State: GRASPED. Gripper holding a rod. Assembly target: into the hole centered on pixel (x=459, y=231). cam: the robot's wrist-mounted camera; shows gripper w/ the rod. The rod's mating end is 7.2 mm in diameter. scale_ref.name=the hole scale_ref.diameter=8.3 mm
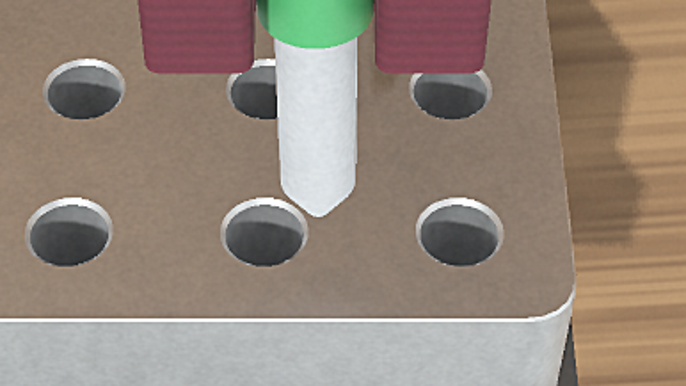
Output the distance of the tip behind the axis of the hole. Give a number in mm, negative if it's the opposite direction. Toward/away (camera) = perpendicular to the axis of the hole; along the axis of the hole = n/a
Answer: -7.0
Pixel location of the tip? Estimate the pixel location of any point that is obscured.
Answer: (318, 207)
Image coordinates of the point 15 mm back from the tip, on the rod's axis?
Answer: (316, 100)
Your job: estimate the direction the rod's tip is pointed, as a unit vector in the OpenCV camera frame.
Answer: [0.01, 0.58, 0.81]
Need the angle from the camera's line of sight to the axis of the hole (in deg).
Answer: 39.2
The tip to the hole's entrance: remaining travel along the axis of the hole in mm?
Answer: 11.1 mm
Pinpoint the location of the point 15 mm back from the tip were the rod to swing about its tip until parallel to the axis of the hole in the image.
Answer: (318, 100)
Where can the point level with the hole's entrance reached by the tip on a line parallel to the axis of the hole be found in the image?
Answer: (318, 277)
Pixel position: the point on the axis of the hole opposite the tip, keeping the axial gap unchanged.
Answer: (467, 161)
